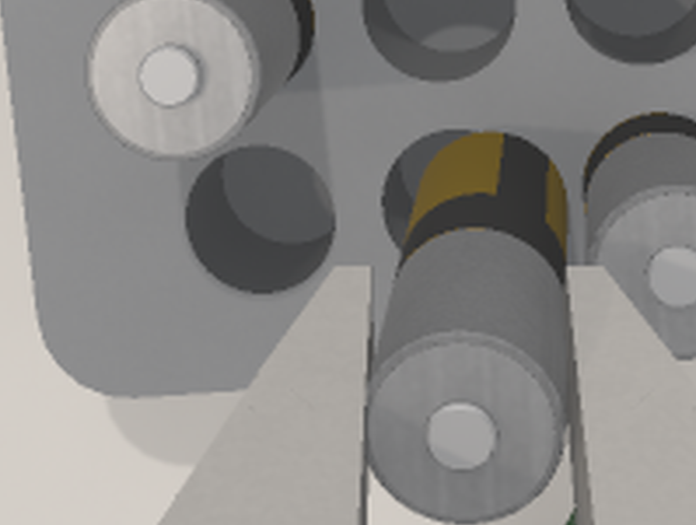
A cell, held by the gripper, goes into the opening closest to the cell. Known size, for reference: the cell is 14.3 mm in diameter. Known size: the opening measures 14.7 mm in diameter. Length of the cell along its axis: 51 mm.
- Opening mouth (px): x=458, y=204
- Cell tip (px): x=492, y=202
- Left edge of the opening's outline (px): x=381, y=203
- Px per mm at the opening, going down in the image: 10.2

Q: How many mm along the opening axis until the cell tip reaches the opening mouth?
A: Unclear when looking along the axis: probably 0 to 17 mm. A side view would help.
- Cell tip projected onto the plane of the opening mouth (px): x=493, y=198
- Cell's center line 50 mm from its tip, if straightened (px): x=461, y=371

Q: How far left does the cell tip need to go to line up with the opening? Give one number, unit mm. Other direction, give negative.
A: 3

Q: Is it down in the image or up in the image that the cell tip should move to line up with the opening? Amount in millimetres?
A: Down, 1 mm

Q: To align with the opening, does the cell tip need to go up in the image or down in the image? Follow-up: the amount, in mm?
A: Down, 1 mm

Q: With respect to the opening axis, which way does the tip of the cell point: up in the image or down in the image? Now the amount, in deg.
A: Up, 5 degrees
